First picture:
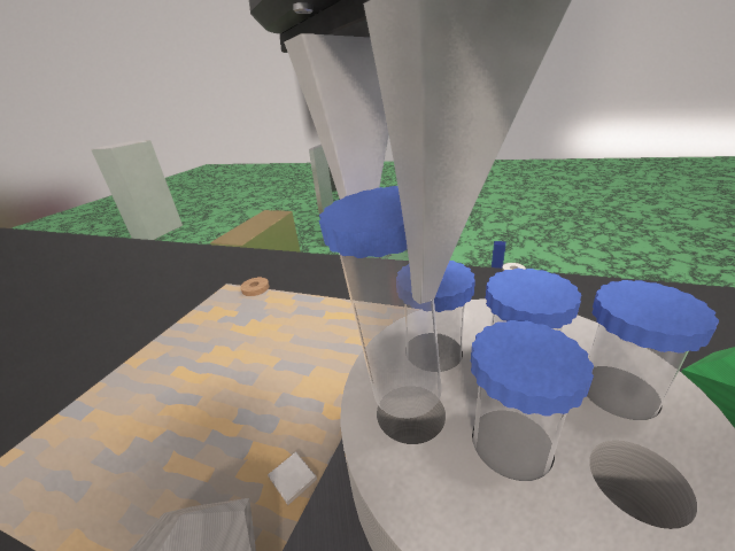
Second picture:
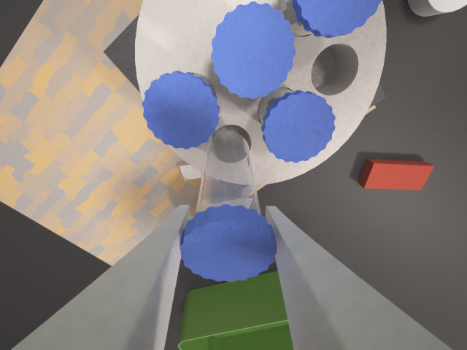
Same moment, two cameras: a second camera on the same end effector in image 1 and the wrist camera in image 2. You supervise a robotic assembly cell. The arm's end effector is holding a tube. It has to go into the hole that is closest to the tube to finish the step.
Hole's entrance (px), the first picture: (410, 412)
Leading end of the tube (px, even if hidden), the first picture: (407, 389)
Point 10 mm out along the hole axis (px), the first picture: (410, 397)
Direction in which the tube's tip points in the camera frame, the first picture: [0.17, 0.84, 0.52]
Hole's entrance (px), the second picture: (230, 144)
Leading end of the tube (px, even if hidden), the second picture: (228, 150)
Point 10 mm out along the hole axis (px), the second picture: (231, 149)
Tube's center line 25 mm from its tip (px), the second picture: (228, 170)
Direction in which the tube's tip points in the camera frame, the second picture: [-0.02, -0.56, 0.83]
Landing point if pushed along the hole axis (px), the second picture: (227, 144)
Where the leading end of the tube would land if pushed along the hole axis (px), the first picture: (408, 408)
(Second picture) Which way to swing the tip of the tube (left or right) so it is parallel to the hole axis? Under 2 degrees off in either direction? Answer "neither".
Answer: neither
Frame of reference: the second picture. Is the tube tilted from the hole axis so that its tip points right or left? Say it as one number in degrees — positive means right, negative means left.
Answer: 1
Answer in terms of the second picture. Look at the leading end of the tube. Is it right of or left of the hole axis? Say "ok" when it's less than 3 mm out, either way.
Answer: ok
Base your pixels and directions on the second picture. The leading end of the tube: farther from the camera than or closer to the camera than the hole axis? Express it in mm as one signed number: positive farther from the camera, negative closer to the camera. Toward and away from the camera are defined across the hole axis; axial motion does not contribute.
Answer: 0
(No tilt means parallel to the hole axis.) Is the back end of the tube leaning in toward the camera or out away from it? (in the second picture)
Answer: away
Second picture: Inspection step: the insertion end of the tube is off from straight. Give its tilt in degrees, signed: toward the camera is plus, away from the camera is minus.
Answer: 5°
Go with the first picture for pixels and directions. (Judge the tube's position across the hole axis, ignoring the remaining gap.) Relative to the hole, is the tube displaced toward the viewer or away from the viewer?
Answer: Away from the viewer
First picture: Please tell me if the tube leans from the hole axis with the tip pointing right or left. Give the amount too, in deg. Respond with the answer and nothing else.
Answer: 5 degrees right
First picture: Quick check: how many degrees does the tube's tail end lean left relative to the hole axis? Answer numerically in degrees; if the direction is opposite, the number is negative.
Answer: 5
